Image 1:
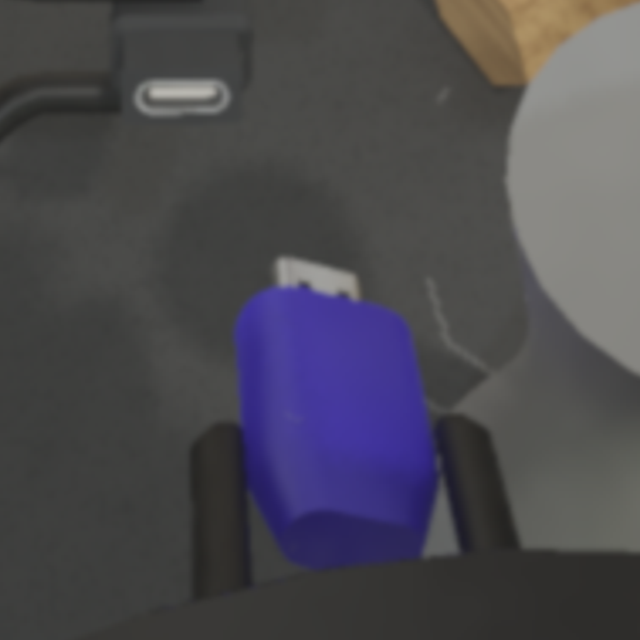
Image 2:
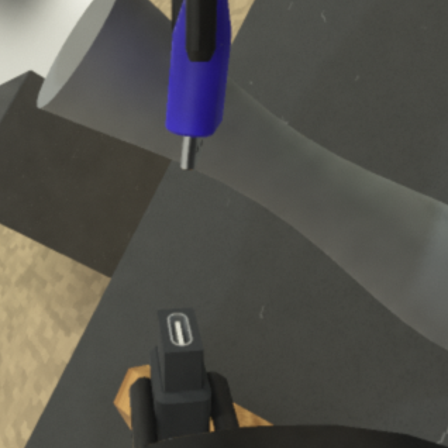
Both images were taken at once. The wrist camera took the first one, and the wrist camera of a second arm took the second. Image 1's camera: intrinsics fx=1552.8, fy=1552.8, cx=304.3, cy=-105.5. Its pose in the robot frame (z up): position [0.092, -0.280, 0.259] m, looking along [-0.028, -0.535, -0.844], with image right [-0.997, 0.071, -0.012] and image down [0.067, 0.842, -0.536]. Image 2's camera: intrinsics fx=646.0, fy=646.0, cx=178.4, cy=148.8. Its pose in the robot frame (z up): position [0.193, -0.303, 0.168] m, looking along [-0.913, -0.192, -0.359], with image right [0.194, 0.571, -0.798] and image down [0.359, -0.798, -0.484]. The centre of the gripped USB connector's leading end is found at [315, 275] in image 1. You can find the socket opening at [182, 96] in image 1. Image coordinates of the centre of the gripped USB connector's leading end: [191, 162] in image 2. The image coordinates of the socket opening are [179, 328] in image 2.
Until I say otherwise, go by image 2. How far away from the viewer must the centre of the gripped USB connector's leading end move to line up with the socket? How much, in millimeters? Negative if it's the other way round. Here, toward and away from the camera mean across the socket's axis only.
-12.0
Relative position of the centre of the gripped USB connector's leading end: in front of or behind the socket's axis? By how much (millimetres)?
12.0 mm behind
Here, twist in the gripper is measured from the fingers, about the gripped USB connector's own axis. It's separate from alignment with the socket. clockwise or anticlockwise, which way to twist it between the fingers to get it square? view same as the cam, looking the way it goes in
anticlockwise
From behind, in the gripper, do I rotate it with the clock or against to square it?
against
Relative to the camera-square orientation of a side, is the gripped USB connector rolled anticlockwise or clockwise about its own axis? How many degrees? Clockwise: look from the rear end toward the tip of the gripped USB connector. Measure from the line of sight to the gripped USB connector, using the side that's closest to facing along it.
10 degrees clockwise
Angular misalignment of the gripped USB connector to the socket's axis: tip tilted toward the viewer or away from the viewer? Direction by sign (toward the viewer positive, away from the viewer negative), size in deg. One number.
1
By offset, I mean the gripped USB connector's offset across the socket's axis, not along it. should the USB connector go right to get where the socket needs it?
no
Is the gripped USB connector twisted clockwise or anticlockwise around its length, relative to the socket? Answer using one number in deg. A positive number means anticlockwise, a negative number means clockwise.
-20
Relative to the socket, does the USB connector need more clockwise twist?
No.
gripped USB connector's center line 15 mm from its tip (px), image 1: [332, 400]
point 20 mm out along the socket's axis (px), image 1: [183, 206]
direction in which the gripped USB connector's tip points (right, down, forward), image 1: [-0.09, -0.45, 0.89]
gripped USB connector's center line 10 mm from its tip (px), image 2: [196, 108]
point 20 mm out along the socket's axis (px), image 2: [180, 225]
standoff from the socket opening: 26.3 mm
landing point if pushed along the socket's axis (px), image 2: [189, 291]
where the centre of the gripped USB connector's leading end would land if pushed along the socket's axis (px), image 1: [294, 122]
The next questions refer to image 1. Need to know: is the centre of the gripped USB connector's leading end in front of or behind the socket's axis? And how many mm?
4.2 mm behind
